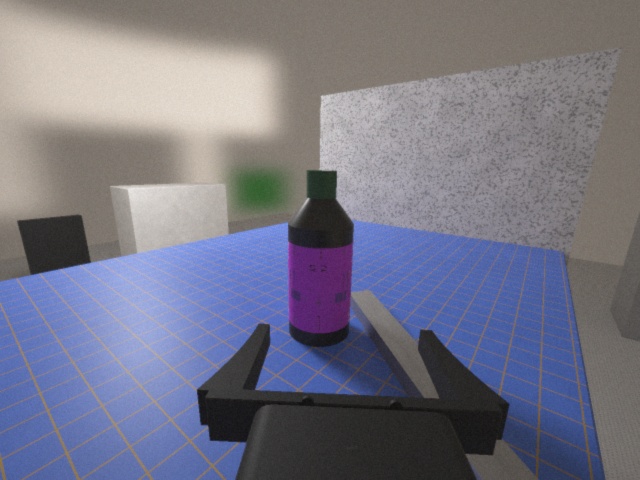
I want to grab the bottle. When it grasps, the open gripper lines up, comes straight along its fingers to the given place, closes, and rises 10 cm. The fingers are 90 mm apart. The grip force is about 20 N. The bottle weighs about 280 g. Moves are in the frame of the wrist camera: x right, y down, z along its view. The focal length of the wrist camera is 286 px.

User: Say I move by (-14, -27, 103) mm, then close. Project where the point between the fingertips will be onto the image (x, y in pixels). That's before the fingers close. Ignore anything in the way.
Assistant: (320, 272)

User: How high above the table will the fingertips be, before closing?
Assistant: 66 mm

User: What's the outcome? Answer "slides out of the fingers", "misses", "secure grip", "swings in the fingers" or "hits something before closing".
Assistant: secure grip

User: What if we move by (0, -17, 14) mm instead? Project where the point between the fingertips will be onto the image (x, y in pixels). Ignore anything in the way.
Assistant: (342, 303)

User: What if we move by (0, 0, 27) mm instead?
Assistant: (340, 323)

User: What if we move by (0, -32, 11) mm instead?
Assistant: (342, 280)

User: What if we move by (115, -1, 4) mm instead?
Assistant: (529, 332)

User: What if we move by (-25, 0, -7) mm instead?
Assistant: (302, 340)

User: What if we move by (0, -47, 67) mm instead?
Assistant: (337, 253)

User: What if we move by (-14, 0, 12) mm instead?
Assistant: (321, 330)

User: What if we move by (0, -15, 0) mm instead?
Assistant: (343, 312)
